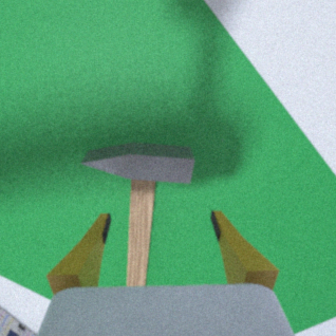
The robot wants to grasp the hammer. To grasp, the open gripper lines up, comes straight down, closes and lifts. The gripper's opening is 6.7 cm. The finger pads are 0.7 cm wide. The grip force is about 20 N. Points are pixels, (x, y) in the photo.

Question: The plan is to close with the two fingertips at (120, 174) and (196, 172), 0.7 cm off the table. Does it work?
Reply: Yes
